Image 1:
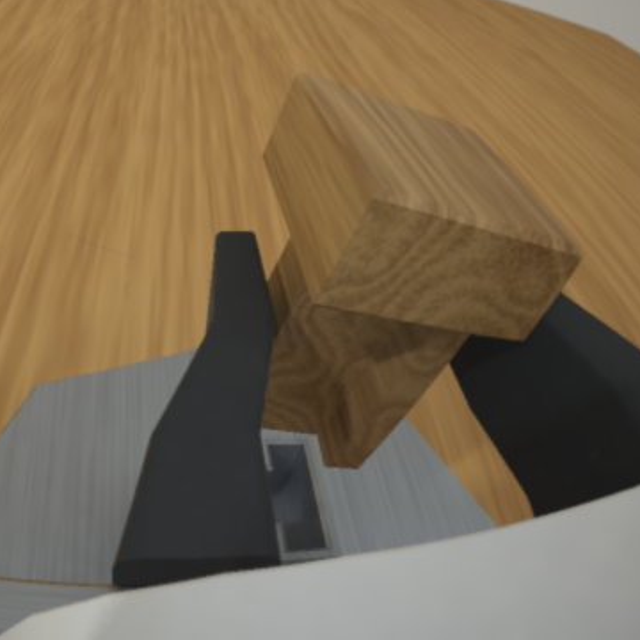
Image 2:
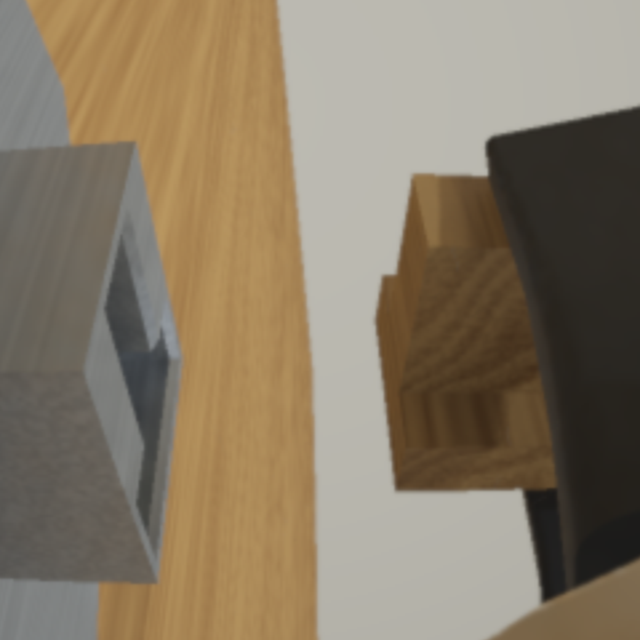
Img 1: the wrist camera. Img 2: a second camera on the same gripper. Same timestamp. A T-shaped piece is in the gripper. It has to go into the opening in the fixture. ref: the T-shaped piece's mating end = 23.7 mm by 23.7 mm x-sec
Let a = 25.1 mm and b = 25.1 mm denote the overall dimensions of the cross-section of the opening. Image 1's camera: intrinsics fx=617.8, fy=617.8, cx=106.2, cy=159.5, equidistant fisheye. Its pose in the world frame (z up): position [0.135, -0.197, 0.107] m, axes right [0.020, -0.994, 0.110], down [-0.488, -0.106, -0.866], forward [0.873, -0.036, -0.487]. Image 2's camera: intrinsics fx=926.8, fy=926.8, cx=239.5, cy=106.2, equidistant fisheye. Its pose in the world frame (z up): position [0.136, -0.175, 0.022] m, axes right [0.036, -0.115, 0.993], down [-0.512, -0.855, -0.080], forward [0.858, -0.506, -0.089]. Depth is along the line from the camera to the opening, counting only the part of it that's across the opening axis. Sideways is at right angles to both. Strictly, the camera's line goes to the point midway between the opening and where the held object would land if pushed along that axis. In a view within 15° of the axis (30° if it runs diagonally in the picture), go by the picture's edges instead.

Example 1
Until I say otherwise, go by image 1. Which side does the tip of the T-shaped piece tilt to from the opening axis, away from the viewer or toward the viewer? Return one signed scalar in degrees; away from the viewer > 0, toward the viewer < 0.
-4.7
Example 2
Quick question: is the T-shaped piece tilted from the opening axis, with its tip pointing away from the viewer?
No
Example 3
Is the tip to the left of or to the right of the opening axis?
Left
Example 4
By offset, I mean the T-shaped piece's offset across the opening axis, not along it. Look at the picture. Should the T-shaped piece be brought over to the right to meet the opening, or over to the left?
right
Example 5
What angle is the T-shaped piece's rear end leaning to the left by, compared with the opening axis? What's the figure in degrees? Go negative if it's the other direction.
-7.1
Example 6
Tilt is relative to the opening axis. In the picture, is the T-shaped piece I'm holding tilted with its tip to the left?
Yes
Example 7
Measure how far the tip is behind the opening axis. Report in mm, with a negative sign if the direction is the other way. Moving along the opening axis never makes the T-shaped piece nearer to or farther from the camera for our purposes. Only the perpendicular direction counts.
1.6
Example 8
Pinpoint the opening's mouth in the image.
(256, 492)
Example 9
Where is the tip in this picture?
(283, 407)
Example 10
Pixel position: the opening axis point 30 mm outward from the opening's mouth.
(308, 397)
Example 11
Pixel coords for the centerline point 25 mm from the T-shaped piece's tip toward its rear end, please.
(355, 299)
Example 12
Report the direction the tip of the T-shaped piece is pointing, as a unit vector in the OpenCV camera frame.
[-0.26, 0.84, 0.47]
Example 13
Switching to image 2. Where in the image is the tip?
(401, 311)
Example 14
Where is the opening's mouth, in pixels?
(145, 363)
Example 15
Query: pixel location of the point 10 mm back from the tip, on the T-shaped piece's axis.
(505, 313)
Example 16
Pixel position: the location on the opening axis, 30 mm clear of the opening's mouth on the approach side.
(471, 341)
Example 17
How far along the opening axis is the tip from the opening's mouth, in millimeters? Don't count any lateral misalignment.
23.9 mm
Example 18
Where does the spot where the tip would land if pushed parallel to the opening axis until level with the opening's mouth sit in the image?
(145, 328)
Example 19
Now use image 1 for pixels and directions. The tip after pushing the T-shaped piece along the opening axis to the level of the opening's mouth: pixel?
(246, 480)
